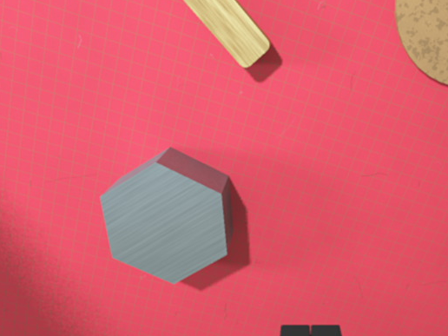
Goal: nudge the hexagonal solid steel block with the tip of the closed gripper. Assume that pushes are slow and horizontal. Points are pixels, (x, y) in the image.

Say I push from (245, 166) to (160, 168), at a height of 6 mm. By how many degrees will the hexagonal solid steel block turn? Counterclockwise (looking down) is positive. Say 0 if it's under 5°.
44
